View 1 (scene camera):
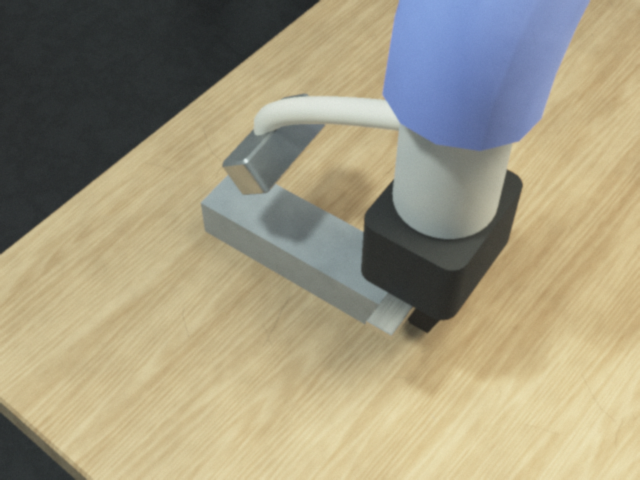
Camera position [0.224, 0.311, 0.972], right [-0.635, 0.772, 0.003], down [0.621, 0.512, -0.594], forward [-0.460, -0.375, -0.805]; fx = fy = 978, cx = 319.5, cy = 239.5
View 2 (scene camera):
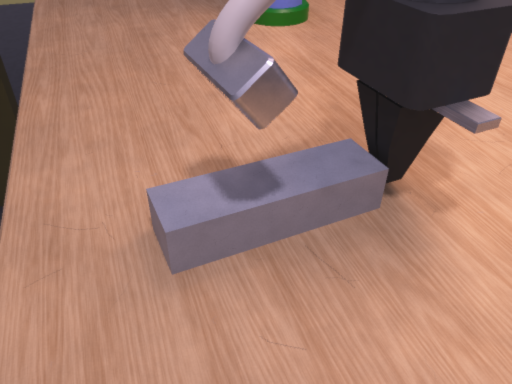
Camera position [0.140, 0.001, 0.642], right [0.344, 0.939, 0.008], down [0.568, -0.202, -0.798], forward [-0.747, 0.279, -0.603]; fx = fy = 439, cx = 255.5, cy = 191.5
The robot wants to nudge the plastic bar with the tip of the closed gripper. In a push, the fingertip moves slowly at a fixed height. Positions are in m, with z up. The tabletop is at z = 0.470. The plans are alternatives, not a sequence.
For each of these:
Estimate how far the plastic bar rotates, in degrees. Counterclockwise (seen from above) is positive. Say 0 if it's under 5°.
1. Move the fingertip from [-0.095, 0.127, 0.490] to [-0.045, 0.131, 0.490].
-23
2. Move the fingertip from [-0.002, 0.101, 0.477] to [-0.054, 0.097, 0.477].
26
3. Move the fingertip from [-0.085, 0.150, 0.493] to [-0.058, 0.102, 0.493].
-14
